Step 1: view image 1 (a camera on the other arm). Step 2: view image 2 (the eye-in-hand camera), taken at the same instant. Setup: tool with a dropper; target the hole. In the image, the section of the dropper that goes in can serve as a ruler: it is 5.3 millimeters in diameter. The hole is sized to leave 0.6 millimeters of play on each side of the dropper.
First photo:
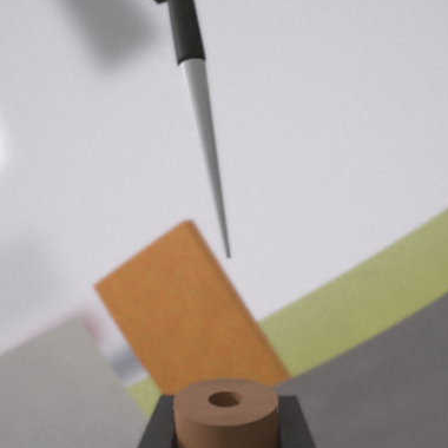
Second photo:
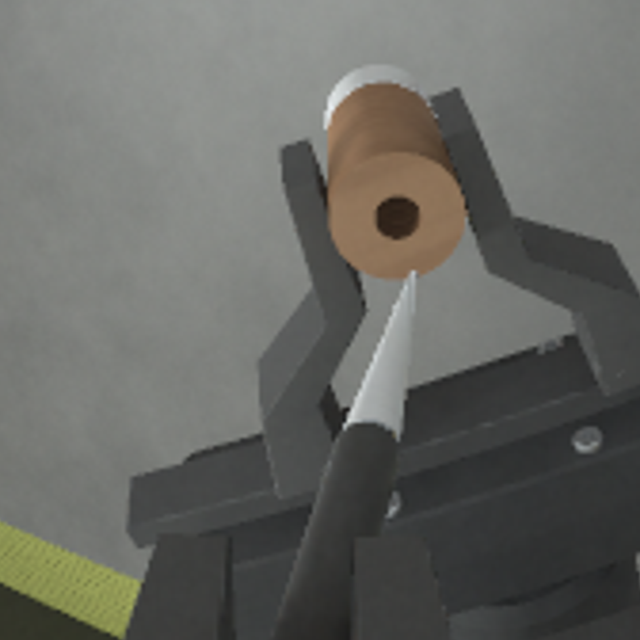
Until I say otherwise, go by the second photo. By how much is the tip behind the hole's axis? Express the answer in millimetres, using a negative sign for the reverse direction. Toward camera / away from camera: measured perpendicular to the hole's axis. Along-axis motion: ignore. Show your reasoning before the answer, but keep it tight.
The second photo: tip at (413, 274), hole at (397, 217)
The first photo: tip at (228, 258), hole at (225, 398)
Let g be the gap along the axis, d the offset away from the second photo's camera, and s the offset to the right in the second photo
s ≈ 0.7 mm
In the second photo it looks 6.9 mm out along the axis: 0.37 g + 0.93 d - 0.01 s = 6.9
In the first photo it looks 23.7 mm out along the axis: 0.89 g - 0.45 d - 0.08 s = 23.7
Solving: g = 25.3 mm, d = -2.7 mm
Answer: -2.7

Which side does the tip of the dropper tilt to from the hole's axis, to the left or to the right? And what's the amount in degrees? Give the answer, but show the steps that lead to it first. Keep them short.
Tip at (413, 274)
50 mm back along its center line: (346, 527)
If it were straight, that would be at (462, 532)
The difference has a component of 113.4 px to the left
At about 12.94 px/mm, that's 113.4 / 12.94 = 8.8 mm
Its tail end leans asin(8.8 / 50) = 10° that way, so its tip points to the right
Answer: right, 10°

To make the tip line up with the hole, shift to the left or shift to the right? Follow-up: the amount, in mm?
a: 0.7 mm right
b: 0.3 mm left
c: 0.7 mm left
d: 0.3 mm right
c

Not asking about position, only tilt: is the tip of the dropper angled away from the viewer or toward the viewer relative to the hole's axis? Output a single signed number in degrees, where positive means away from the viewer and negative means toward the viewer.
2
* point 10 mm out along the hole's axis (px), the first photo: (224, 348)
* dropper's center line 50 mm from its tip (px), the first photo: (183, 17)
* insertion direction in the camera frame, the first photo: [0.02, 1.00, 0.05]
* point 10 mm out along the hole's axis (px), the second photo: (402, 245)
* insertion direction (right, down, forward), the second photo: [0.01, -0.22, 0.97]
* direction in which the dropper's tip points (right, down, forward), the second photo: [0.19, -0.22, 0.96]
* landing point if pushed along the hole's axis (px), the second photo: (399, 199)
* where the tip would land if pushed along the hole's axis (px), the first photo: (231, 392)

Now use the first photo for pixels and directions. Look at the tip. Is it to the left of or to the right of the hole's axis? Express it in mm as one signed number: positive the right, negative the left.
1.1

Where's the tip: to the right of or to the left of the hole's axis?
right
